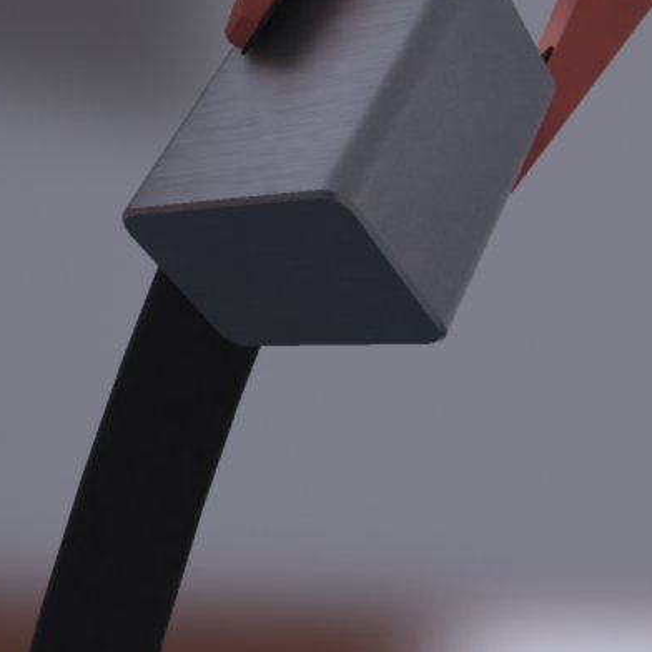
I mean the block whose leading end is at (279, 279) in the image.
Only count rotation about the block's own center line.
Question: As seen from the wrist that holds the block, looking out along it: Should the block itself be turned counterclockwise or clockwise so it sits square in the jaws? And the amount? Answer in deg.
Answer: 31° clockwise
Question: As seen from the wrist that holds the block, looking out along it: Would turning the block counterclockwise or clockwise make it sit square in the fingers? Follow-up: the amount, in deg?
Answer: 31° clockwise
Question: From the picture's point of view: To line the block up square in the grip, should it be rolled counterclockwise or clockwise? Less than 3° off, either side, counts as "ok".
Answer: counterclockwise
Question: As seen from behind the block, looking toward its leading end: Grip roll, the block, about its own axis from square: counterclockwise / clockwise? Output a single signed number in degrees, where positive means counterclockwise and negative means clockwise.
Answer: 31
